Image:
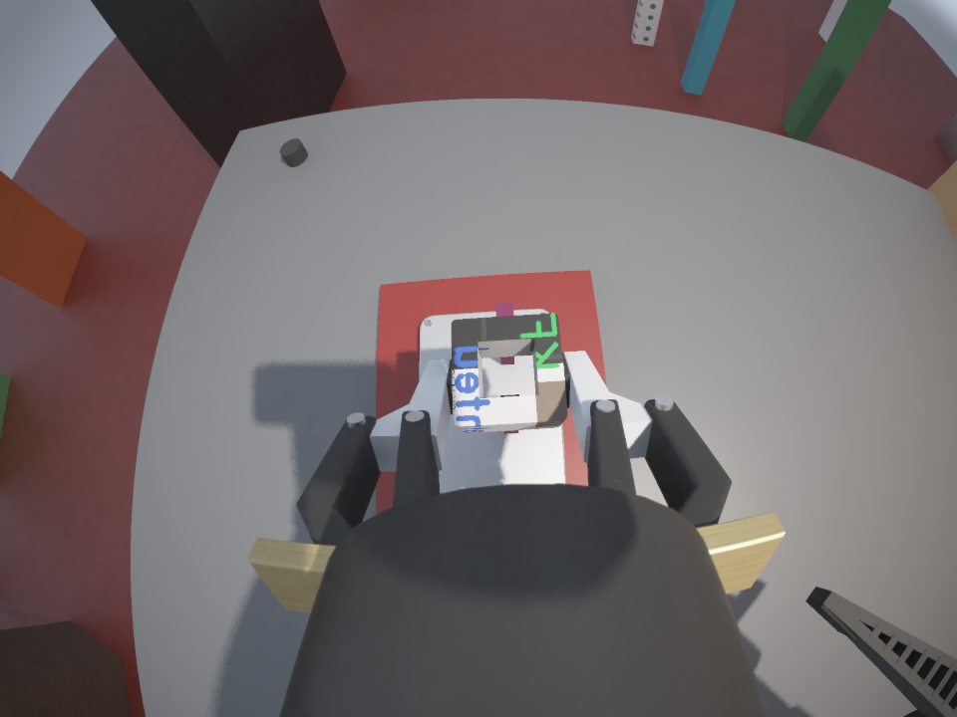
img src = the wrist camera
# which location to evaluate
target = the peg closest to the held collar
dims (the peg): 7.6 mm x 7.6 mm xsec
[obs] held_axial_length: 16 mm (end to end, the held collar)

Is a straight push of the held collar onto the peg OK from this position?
Yes. It's lined up and straight, so guide it straight on.

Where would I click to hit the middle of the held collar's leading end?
(508, 381)

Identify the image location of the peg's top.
(510, 404)

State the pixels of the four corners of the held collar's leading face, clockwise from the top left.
(458, 338), (553, 332), (561, 427), (460, 433)

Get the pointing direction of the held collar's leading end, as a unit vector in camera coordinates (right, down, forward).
[0.09, 0.29, 0.95]

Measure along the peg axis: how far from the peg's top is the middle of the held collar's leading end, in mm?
Unclear when looking along the axis: about 21 to 38 mm. A look from the side would settle it.

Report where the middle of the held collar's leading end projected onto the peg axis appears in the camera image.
(509, 387)

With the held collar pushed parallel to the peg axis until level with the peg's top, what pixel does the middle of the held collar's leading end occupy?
(509, 399)
